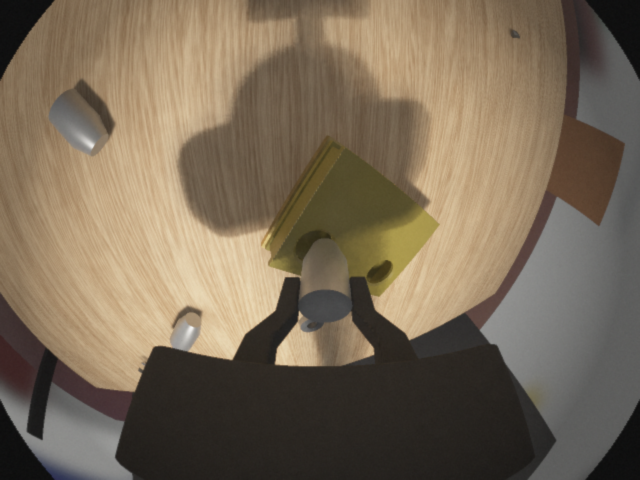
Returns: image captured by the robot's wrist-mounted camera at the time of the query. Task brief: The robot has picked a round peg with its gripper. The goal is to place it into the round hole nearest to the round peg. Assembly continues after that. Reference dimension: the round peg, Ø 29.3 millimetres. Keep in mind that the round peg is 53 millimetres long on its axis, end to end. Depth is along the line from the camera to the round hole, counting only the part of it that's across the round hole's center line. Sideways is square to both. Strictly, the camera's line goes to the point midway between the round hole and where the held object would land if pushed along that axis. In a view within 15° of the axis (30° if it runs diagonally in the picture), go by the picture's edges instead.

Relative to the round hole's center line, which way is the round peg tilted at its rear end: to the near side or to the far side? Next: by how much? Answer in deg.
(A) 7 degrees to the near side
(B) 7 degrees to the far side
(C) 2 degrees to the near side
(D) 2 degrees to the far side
A
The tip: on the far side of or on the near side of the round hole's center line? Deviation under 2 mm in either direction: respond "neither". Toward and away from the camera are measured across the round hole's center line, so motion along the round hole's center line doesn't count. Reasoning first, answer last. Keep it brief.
Tip at x=324, y=249, round hole at x=315, y=248
Gap along the axis ≈ 9.0 mm
Pushed straight in, it lands at x=320, y=242
Its miss has a component of 3.2 px to the near side
Scale that way ≈ 1.02 px/mm
Offset = 3.2 / 1.02 = 3.1 mm
Answer: near side
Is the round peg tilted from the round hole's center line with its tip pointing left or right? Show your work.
Tip at x=324, y=249
50 mm back along its center line: x=325, y=303
If it were straight, that would be at x=352, y=300
The difference has a component of 26.0 px left
At about 1.81 px/mm, that's 26.0 / 1.81 = 14.4 mm
Its rear end leans asin(14.4 / 50) = 17° that way, so its tip points right
Answer: right
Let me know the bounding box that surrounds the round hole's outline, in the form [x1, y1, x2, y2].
[296, 231, 334, 264]
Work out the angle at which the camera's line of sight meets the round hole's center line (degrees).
40 degrees
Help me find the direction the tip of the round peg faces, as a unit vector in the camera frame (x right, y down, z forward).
[0.01, -0.57, 0.82]
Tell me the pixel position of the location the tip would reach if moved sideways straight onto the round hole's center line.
x=318, y=256
